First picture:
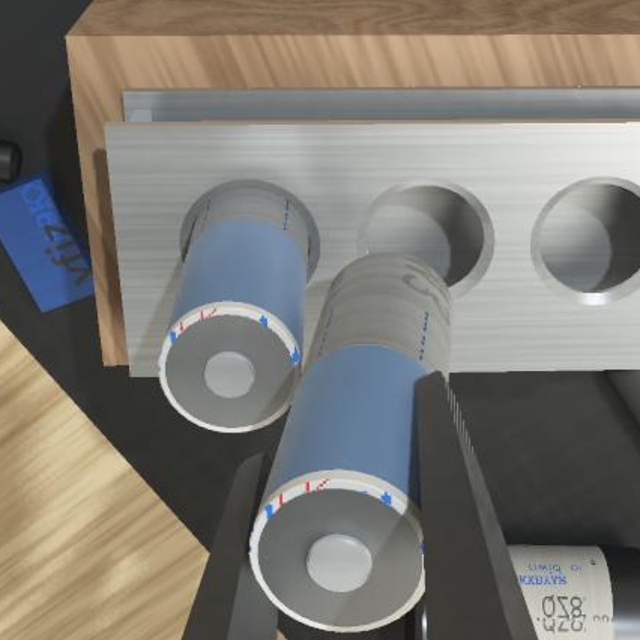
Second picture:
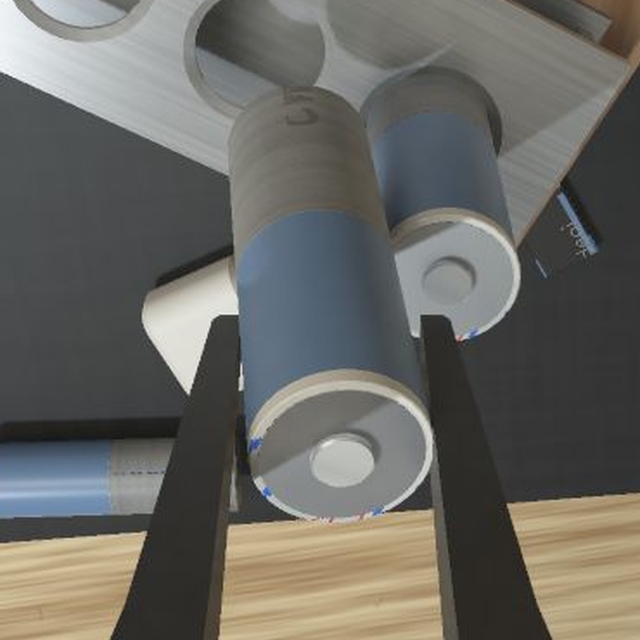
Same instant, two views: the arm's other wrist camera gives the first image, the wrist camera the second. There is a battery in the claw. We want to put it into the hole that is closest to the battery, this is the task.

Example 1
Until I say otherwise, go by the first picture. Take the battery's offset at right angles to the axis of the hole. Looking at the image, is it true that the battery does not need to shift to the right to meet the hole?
No

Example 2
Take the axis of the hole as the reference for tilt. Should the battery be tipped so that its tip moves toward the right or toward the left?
Its tip should move toward the left.

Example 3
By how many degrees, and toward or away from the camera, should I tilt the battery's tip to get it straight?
2 degrees, toward the camera.

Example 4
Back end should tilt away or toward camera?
away
